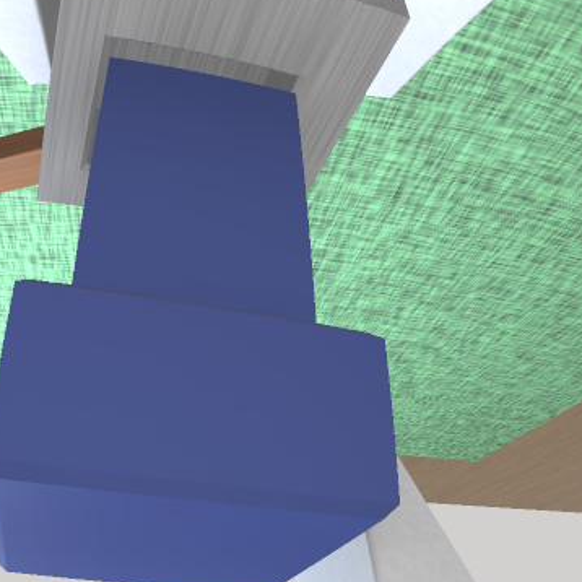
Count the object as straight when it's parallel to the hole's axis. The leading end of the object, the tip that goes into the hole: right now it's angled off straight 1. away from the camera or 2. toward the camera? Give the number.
1
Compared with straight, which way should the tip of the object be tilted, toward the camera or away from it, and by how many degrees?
Toward the camera, 2°
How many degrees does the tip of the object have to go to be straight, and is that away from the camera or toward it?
2°, toward the camera
